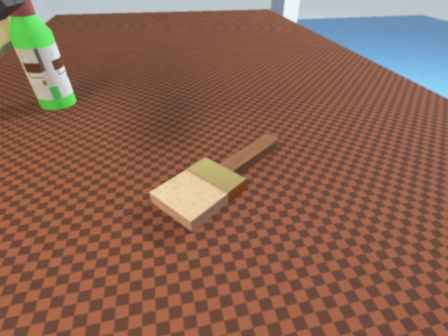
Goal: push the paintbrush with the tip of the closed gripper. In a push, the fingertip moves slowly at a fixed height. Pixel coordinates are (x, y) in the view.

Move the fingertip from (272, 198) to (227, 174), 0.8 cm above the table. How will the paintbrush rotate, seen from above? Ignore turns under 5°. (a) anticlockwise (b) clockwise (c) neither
a
